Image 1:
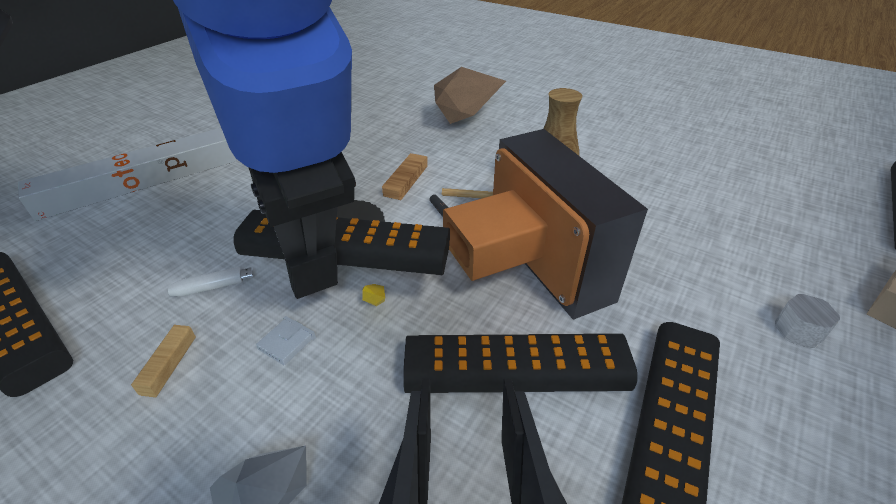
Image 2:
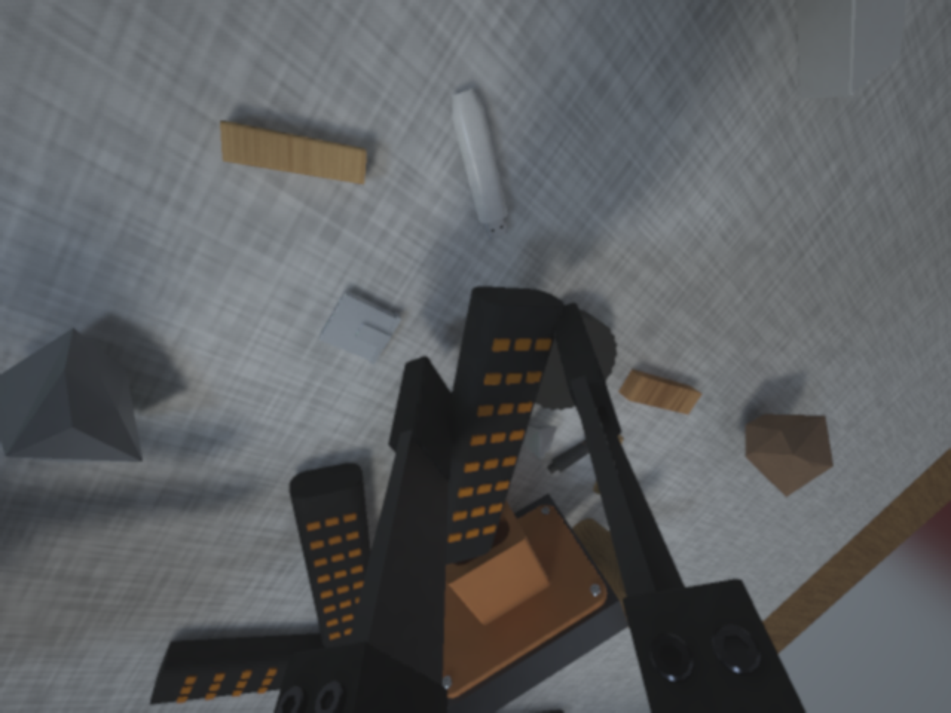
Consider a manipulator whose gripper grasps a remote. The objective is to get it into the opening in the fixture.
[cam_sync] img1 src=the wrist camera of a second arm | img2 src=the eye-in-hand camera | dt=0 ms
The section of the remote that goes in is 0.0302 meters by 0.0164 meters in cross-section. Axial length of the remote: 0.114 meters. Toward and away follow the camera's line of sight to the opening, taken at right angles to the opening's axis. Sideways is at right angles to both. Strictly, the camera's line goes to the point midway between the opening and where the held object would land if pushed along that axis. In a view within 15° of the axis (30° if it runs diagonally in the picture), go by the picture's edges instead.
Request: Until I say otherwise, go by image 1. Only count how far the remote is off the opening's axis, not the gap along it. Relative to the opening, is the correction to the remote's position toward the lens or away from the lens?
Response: Away from the lens
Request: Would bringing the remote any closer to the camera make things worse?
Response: Yes
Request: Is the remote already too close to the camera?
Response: Yes
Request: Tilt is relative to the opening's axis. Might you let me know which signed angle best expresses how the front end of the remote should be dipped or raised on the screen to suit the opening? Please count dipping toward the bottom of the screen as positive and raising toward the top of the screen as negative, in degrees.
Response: -22°
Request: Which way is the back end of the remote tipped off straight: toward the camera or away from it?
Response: The back end is tipped away from the camera.
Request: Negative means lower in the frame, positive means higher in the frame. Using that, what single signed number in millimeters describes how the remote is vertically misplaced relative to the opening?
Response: -2 mm
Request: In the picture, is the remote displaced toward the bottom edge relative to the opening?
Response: Yes
